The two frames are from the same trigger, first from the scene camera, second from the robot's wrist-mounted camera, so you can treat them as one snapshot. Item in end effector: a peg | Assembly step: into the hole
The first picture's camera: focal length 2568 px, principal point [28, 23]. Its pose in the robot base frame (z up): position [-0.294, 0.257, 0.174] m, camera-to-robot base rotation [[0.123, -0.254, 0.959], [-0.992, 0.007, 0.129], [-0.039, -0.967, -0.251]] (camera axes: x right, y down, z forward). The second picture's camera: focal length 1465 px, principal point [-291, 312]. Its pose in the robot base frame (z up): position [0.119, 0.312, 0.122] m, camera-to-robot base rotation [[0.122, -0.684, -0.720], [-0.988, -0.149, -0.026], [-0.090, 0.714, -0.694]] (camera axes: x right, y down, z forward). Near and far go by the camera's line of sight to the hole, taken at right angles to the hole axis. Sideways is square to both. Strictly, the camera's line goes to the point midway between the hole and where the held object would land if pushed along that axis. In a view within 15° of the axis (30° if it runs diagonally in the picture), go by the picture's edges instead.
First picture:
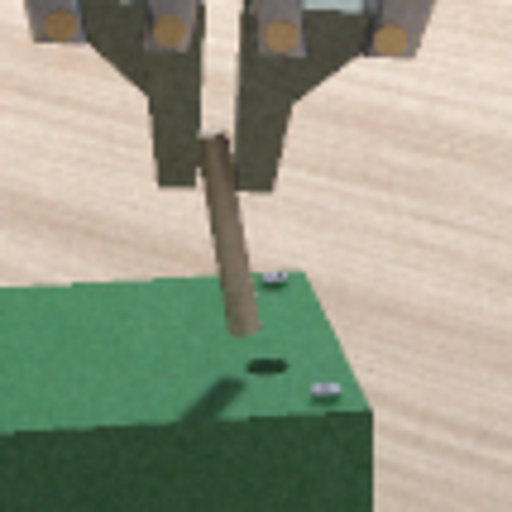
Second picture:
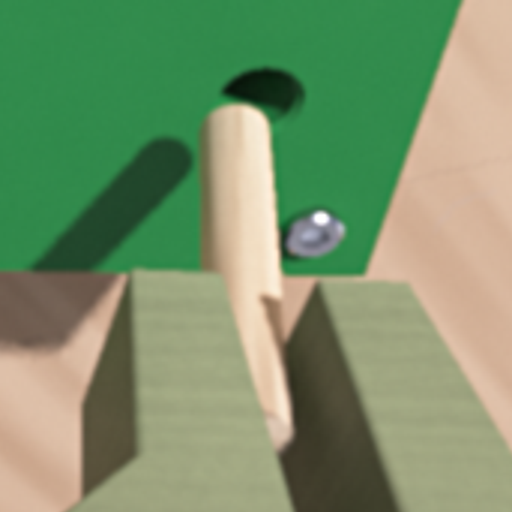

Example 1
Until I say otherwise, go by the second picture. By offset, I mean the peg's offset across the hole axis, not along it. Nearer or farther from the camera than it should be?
nearer

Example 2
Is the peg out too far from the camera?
No

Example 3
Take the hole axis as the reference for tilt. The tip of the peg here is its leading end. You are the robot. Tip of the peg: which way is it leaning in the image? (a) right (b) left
a

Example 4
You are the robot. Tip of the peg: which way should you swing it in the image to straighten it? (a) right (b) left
b

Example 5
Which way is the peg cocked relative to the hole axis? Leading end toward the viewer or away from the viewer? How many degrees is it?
away, 6.1°

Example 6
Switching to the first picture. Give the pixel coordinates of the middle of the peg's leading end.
[244, 331]

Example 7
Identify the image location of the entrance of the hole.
[265, 366]

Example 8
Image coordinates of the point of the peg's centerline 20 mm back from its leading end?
[222, 200]

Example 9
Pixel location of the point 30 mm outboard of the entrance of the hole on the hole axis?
[262, 169]

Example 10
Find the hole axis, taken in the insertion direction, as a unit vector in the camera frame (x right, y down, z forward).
[0.04, 0.97, 0.25]

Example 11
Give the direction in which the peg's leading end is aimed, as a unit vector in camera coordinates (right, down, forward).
[0.18, 0.96, 0.20]

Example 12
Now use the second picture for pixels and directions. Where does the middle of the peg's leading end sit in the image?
[233, 133]

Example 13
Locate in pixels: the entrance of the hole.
[257, 103]

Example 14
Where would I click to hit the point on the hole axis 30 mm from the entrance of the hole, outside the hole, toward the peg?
[341, 408]

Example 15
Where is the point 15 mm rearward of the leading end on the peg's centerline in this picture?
[239, 266]

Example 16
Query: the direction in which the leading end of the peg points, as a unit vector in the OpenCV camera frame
[0.23, -0.66, 0.71]

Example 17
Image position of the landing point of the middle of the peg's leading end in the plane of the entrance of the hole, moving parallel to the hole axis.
[222, 89]

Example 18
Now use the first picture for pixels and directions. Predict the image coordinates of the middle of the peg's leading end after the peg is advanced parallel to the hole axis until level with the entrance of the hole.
[245, 364]

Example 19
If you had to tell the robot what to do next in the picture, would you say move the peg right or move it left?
I'd say move it right.

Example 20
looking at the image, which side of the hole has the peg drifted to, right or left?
left
